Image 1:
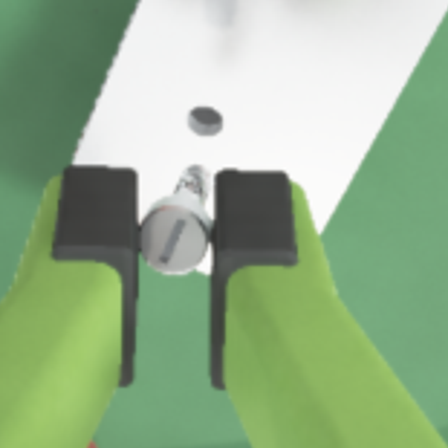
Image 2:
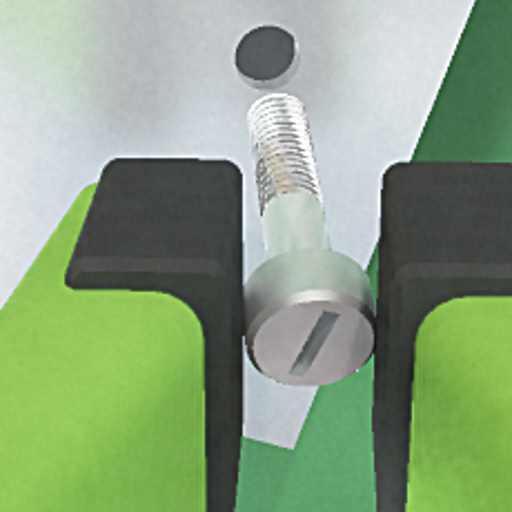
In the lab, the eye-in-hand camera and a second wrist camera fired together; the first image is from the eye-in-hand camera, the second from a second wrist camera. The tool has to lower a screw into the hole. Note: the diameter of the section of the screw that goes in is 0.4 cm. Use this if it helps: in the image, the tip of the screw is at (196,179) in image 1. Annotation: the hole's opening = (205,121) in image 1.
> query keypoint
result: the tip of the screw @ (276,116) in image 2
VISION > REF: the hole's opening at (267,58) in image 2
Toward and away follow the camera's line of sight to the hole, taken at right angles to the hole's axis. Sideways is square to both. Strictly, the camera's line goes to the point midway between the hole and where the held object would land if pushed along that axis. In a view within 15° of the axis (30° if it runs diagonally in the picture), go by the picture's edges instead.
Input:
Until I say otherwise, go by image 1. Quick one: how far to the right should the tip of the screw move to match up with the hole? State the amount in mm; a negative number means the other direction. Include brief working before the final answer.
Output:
Tip at (196,179), hole at (205,121)
Gap along the axis ≈ 12.7 mm
Pushed straight in, it lands at (211,118)
Its miss has a component of 5.6 px to the right
Scale that way ≈ 8.06 px/mm
Offset = 5.6 / 8.06 = 0.7 mm
Answer: -0.7
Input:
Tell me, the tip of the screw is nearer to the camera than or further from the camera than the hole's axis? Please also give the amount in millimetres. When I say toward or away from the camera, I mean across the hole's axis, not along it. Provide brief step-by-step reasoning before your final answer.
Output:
Image 1: tip at (196,179), hole at (205,121)
Image 2: tip at (276,116), hole at (267,58)
Let g be the gap along the axis, d the offset away from image 1's camera, and s the offset to the right in image 1
s ≈ 0.7 mm
In image 1 it looks 6.8 mm out along the axis: 0.58 g + 0.81 d = 6.8
In image 2 it looks 3.7 mm out along the axis: 0.27 g - 0.8 d - 0.53 s = 3.7
Solving: g = 12.8 mm, d = -0.8 mm
Answer: Nearer, 0.8 mm
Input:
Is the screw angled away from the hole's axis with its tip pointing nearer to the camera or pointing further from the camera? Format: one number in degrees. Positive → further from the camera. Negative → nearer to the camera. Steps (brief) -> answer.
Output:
Tip at (196,179)
20 mm back along its center line: (174,236)
If it were straight, that would be at (169,292)
The difference has a component of 48.4 px nearer to the camera
At about 7.29 px/mm, that's 48.4 / 7.29 = 6.6 mm
Its tail end leans asin(6.6 / 20) = 19° that way, so its tip points further from the camera
Answer: 19
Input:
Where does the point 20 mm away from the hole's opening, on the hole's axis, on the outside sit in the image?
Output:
(180,221)
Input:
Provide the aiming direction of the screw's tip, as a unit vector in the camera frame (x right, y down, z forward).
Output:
[0.14, -0.21, 0.97]
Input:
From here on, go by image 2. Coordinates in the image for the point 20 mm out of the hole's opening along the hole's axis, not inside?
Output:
(303,140)
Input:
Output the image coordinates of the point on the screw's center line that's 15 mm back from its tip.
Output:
(301,267)
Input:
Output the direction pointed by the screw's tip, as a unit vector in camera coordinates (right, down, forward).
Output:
[-0.07, -0.70, 0.71]
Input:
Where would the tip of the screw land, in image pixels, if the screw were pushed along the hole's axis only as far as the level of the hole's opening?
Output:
(256,66)
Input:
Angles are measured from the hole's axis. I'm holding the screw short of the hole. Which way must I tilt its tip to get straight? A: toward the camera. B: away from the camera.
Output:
B
